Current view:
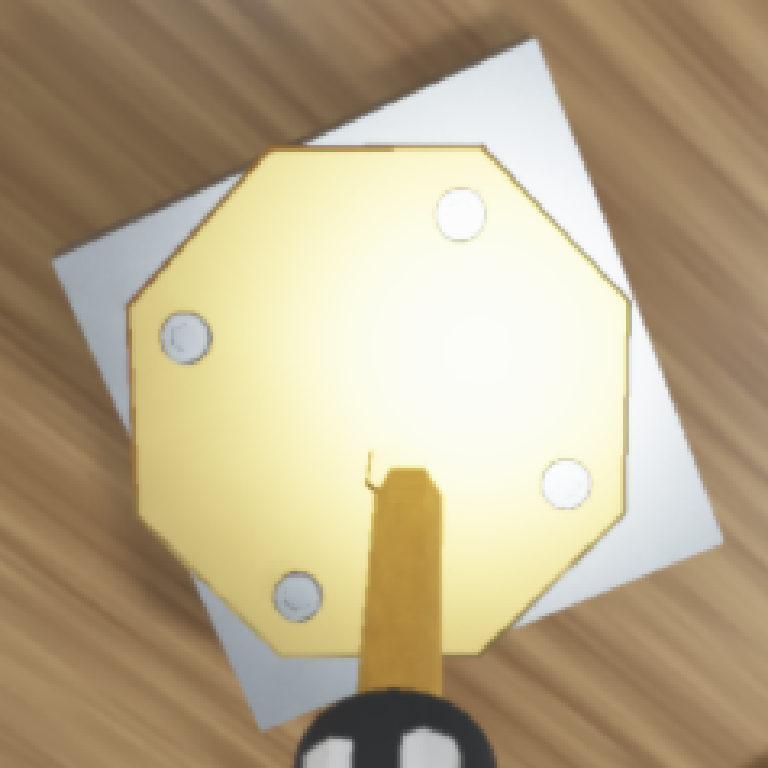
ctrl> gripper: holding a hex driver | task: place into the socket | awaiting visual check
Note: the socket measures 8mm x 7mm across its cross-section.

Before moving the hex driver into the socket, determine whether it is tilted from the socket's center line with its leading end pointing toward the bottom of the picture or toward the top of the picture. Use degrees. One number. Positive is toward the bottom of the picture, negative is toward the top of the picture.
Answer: -21

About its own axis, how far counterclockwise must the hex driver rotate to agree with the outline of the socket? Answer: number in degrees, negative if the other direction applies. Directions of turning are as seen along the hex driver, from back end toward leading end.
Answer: 23

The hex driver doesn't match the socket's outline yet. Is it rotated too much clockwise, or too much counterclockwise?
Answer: It's rotated too much clockwise.

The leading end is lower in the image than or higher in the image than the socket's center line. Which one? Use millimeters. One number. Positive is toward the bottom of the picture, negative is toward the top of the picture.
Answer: 1.8

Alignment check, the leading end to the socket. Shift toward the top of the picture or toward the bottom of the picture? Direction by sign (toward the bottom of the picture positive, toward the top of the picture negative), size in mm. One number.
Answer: -1.8
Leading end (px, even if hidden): [408, 493]
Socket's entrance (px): [397, 472]
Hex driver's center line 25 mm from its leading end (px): [403, 604]
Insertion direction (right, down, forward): [0.05, -0.25, 0.97]

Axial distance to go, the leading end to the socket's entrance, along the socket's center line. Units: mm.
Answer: Unclear when looking along the axis: roughly 0 to 12 mm. A look from the side would help.
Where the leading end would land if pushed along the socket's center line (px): [410, 488]
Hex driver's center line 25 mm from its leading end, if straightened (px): [398, 513]
